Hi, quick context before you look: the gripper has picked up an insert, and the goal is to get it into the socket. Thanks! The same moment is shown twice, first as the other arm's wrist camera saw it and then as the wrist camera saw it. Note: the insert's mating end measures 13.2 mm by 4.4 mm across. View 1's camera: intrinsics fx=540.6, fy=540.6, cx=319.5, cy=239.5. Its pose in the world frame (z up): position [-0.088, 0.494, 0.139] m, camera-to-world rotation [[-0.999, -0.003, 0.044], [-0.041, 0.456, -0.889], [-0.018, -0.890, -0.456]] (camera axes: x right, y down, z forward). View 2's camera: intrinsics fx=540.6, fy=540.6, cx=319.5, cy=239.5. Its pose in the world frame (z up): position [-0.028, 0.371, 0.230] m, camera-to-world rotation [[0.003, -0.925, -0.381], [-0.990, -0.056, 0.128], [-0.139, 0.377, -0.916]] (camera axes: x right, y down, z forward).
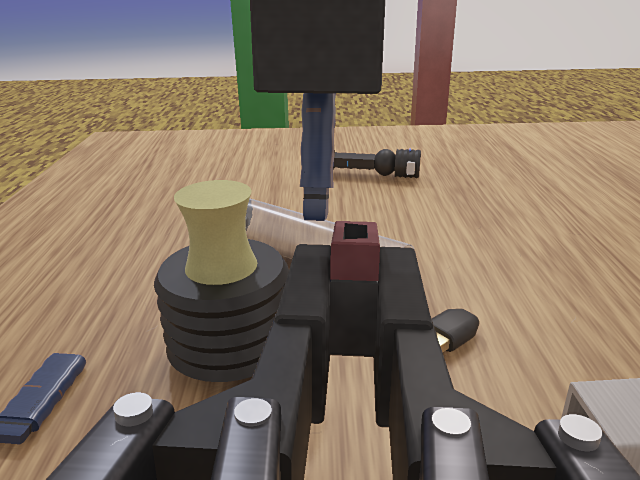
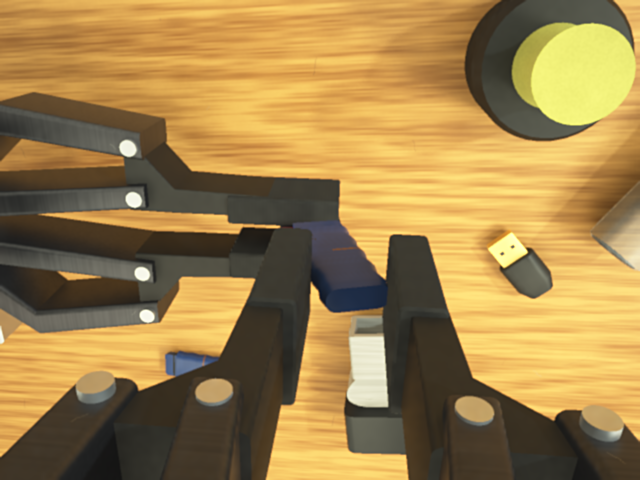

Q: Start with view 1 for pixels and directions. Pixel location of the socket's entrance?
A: [355, 231]

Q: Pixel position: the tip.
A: [316, 219]

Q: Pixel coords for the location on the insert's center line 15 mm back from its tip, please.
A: [318, 146]

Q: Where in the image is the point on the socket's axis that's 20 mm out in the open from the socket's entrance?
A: [358, 132]

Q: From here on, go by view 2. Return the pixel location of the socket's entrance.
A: [312, 251]

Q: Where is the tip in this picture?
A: [314, 228]

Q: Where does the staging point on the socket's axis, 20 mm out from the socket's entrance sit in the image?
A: [316, 285]

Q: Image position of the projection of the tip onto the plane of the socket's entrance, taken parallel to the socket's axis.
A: [314, 225]

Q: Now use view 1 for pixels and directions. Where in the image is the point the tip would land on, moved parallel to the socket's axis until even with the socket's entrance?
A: [316, 229]

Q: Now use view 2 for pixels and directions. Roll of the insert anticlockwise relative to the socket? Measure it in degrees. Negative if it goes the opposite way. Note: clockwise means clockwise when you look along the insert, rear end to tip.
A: 0

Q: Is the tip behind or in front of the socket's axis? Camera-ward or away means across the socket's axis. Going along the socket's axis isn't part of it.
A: In front

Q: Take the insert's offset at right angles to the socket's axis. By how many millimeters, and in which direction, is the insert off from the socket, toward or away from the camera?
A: 8.1 mm toward the camera

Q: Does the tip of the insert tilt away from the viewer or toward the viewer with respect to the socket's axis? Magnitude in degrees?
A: 2° toward

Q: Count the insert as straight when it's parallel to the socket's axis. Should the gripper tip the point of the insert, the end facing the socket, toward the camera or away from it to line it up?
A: Away from it
